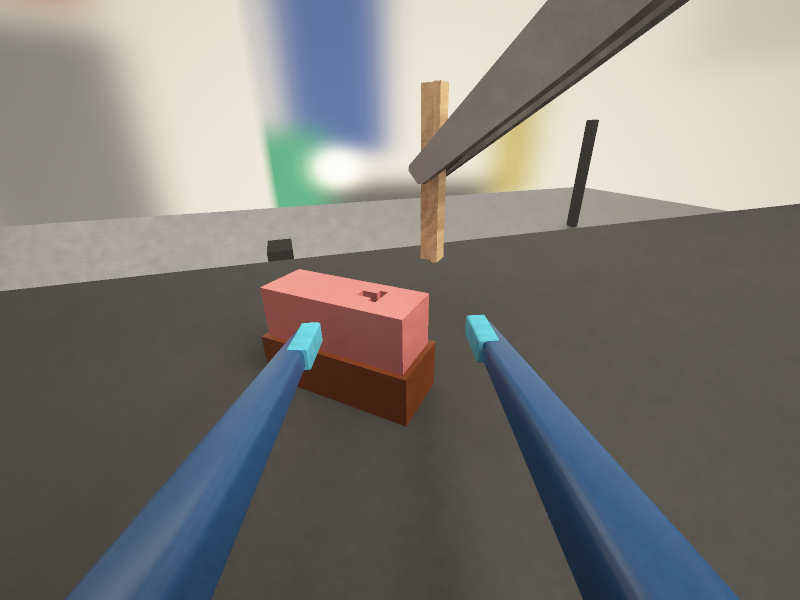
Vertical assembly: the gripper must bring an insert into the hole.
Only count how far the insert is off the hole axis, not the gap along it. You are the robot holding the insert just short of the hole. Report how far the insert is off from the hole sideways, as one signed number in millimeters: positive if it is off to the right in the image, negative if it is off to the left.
+26.0 mm
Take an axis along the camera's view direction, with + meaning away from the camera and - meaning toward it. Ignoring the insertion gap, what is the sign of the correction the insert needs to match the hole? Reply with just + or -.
-
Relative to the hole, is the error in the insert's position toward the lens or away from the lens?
Away from the lens
